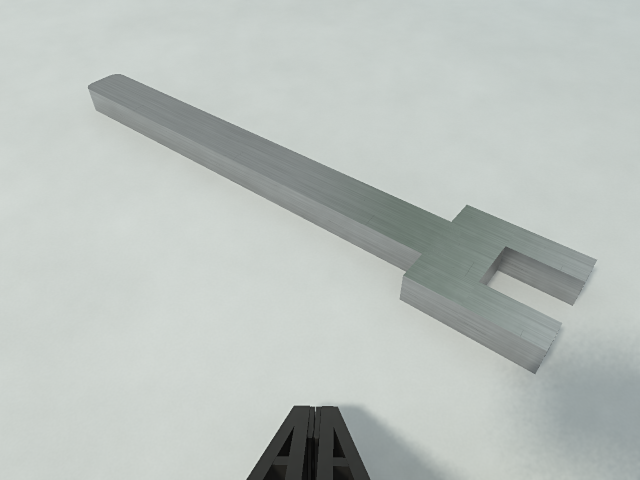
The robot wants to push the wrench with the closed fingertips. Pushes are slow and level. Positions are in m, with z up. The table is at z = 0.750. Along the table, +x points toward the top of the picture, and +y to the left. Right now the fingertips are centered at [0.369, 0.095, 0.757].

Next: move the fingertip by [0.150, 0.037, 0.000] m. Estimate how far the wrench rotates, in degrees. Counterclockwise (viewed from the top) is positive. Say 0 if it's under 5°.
-11

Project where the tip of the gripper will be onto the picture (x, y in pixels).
[241, 137]

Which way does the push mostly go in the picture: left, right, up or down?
up
